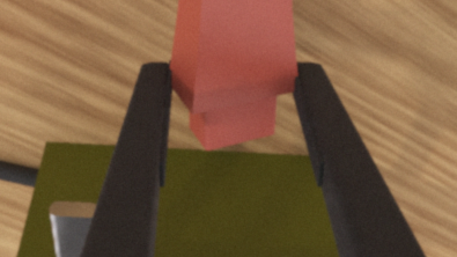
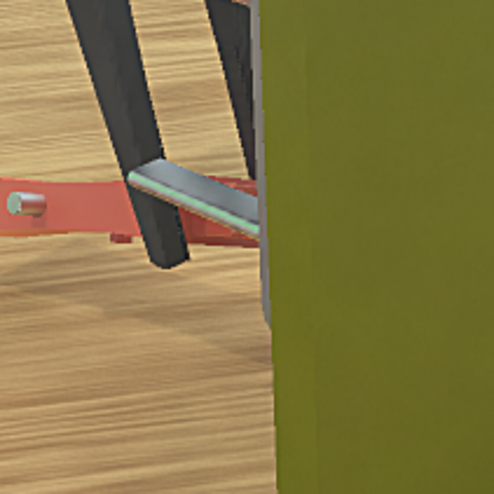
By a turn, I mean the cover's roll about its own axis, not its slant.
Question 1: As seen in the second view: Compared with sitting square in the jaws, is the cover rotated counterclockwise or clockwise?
Clockwise
